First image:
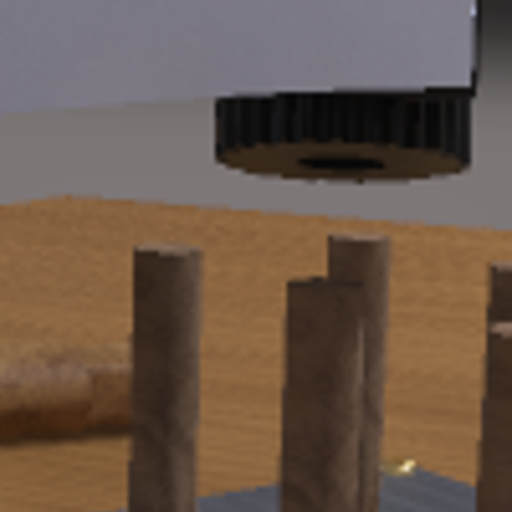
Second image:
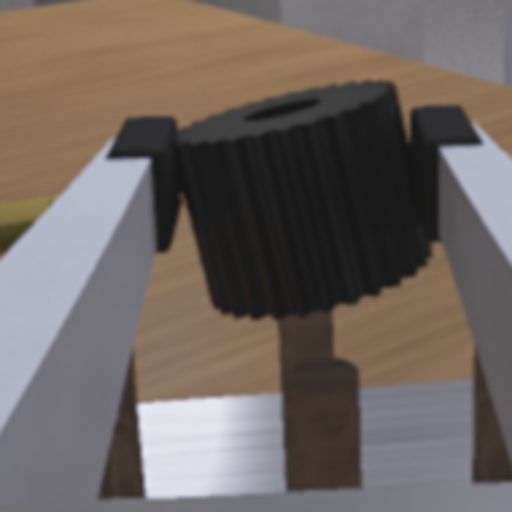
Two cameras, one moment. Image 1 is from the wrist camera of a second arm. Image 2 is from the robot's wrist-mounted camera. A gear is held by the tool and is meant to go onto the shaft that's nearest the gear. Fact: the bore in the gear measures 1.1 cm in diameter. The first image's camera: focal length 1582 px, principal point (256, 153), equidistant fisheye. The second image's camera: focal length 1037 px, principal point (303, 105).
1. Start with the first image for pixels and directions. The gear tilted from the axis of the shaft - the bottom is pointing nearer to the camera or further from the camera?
Nearer
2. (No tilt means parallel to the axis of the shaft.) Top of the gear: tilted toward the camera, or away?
Away
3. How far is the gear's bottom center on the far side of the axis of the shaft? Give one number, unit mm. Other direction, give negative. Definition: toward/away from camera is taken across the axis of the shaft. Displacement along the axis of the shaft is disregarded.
+0.9
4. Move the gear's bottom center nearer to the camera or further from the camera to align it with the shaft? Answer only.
Nearer
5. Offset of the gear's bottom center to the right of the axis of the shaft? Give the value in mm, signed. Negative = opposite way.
+1.3
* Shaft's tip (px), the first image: (326, 283)
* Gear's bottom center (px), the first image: (342, 163)
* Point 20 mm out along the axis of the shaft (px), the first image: (332, 121)
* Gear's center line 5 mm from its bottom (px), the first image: (343, 123)
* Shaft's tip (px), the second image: (324, 374)
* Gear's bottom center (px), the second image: (321, 273)
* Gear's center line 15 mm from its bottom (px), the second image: (296, 170)
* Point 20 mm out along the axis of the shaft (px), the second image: (320, 243)
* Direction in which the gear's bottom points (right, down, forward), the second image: [0.23, 0.96, 0.15]
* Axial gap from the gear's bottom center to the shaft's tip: 14.8 mm
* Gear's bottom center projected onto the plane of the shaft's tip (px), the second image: (324, 368)
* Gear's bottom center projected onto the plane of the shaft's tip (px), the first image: (337, 283)
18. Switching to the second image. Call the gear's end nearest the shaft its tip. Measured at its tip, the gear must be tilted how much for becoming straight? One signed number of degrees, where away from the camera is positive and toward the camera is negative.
+7°
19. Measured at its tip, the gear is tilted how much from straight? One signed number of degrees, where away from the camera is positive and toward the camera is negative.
-7°
